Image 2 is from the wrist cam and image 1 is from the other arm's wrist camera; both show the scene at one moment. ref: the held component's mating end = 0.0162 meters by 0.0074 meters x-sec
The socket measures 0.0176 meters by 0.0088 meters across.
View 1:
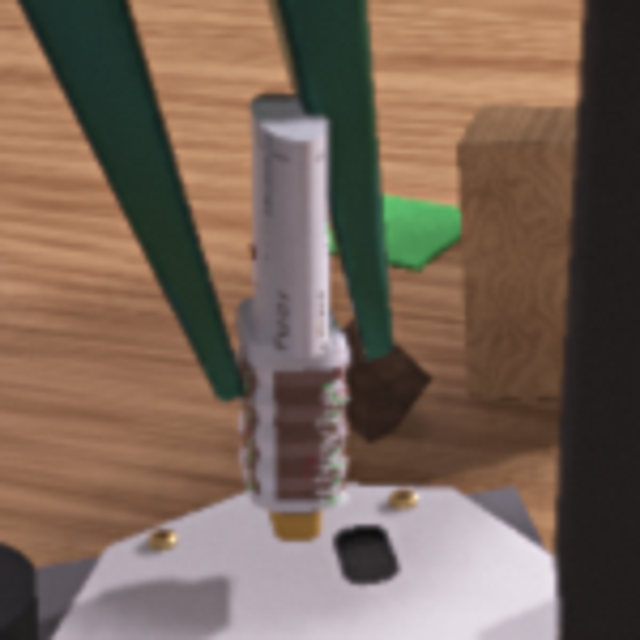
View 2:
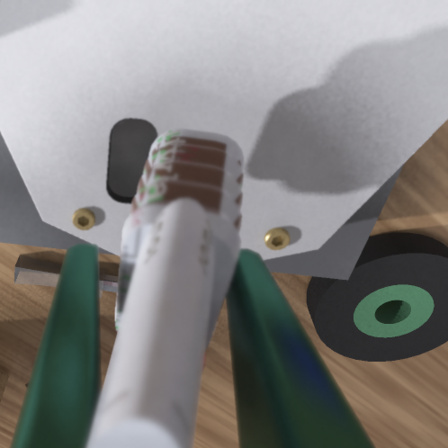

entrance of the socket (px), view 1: [365, 554]
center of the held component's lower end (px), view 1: [292, 520]
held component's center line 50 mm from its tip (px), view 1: [288, 169]
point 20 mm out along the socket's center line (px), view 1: [353, 438]
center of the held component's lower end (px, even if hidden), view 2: [191, 180]
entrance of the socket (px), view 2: [130, 163]
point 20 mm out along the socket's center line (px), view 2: [124, 214]
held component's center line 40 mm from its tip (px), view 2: [156, 358]
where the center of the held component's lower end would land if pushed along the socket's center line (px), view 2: [188, 159]
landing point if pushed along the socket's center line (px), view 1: [300, 571]
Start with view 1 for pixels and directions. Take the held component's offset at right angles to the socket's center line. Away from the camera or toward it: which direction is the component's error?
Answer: Toward the camera.
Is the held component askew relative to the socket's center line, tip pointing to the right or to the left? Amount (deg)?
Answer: left, 7°
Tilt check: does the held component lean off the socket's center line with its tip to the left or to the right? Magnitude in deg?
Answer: left, 7°
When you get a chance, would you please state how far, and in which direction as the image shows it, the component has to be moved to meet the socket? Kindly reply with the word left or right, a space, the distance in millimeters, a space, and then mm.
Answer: right 10.8 mm
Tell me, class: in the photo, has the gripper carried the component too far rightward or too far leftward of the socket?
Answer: It has carried it too far leftward.
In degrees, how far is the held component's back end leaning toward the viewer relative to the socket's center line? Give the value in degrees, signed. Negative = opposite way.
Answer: -6
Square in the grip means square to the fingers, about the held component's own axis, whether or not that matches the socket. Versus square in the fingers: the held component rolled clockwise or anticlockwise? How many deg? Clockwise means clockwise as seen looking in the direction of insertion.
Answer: anticlockwise, 1°
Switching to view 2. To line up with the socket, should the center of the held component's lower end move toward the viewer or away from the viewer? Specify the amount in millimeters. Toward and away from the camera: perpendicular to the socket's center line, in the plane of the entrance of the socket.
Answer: away, 0.6 mm
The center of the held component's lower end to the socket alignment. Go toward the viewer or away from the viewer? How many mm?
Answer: away, 0.6 mm
